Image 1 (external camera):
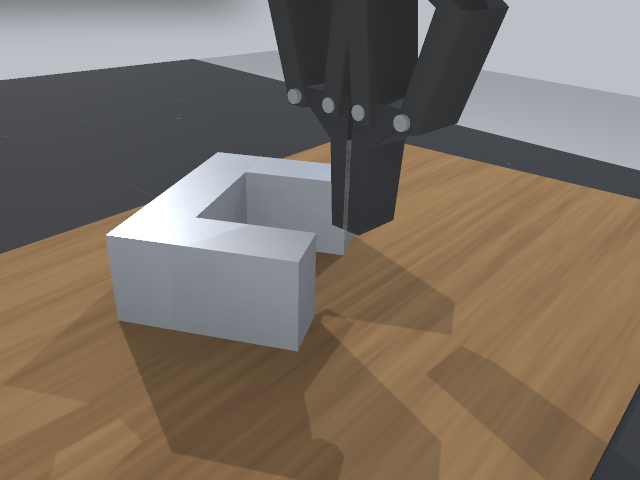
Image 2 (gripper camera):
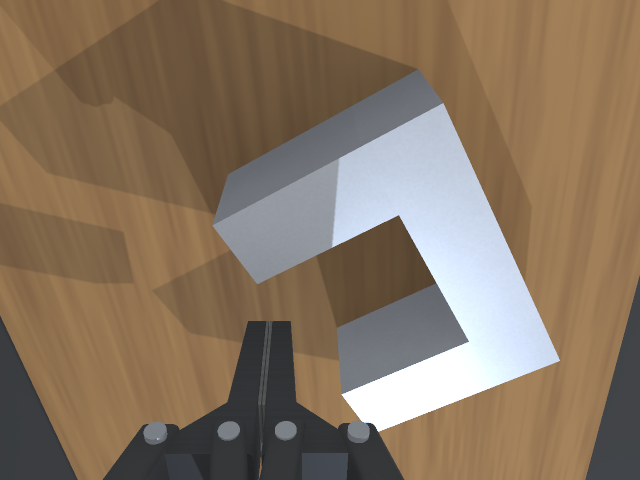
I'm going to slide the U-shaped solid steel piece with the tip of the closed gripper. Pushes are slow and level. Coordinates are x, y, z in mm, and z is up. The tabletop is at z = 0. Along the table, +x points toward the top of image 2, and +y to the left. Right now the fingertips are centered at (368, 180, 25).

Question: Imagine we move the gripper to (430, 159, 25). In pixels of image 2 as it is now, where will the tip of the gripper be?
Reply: (354, 131)

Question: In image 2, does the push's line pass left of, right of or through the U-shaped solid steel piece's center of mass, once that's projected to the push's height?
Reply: Left of it

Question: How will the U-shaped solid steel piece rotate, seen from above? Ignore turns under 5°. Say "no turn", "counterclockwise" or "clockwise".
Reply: clockwise
